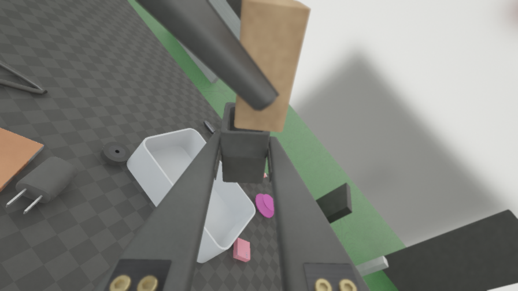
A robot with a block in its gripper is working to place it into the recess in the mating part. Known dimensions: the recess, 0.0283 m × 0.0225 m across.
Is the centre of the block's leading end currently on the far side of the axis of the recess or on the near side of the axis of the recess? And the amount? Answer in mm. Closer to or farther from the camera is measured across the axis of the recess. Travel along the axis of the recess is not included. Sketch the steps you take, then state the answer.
Tip at [258, 114], recess at [246, 116]
Gap along the axis ≈ 25.2 mm
Pushed straight in, it lands at [254, 155]
Its miss has a component of 37.9 px to the near side
Scale that way ≈ 1.05 px/mm
Offset = 37.9 / 1.05 = 36.1 mm
Answer: Near side, 36.1 mm

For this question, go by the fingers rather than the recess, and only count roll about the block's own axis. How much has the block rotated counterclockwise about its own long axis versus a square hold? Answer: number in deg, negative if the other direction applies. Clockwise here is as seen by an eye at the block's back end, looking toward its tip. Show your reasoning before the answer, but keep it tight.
Across its tip, its midline runs from [236, 111] to [280, 116]
Square in the fingers, that would run from [238, 108] to [279, 120]
So it's rolled about 19° counterclockwise
Answer: +19

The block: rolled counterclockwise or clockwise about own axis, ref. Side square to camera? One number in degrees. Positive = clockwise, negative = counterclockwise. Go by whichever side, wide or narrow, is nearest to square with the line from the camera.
-4

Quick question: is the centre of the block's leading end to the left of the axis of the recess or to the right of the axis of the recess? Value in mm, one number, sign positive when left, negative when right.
-6.5

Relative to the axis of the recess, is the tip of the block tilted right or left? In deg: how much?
Left, 3°
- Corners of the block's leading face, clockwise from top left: [238, 98], [278, 103], [282, 132], [233, 127]
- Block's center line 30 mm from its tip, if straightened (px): [265, 40]
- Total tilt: 3°
